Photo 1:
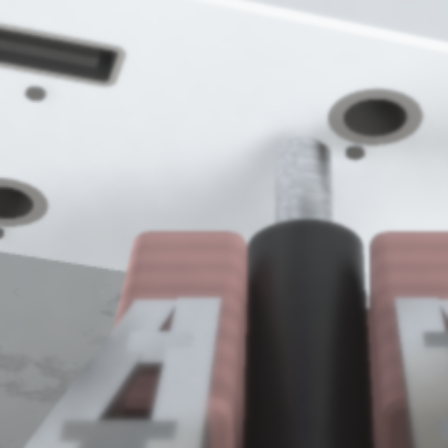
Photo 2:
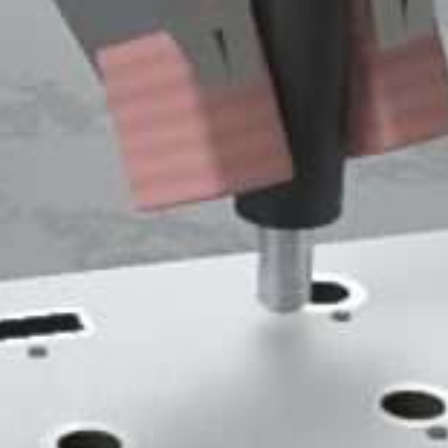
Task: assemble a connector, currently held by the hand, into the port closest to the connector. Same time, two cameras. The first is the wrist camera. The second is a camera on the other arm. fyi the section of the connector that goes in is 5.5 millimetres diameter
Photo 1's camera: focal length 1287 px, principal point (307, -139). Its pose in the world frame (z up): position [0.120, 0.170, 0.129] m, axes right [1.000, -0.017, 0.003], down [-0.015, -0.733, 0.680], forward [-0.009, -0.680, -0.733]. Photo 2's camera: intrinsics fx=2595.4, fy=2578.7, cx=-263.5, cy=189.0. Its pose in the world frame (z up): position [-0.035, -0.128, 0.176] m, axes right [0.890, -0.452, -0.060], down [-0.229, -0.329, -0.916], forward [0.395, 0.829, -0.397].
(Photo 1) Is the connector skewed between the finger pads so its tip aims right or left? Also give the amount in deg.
left, 1 degree
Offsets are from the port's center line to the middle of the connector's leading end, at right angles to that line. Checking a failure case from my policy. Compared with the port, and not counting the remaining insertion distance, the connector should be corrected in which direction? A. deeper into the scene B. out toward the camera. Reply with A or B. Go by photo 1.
B
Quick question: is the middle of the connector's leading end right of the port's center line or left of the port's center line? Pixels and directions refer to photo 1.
left
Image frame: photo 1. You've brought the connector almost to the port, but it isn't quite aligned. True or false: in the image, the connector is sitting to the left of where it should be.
True
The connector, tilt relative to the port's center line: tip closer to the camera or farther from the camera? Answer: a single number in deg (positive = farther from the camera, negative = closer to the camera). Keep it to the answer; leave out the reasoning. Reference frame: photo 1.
-1
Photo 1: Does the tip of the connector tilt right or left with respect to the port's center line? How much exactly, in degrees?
left, 1 degree
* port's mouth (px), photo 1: (375, 117)
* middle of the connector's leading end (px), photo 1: (303, 148)
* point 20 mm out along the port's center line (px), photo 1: (385, 310)
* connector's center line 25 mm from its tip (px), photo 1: (308, 402)
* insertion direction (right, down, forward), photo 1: [0.00, -0.68, 0.73]
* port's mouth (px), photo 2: (320, 293)
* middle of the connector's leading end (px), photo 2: (283, 305)
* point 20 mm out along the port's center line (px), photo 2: (326, 117)
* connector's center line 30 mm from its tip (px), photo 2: (295, 33)
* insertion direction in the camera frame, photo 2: [0.06, 0.92, 0.40]
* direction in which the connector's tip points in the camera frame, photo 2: [0.04, 0.92, 0.40]
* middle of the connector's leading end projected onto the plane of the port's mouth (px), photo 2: (282, 319)
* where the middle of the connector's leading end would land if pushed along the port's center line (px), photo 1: (303, 134)
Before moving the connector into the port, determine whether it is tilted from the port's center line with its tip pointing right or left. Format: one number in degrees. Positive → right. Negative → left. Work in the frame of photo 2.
-1
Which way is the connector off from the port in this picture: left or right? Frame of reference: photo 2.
left
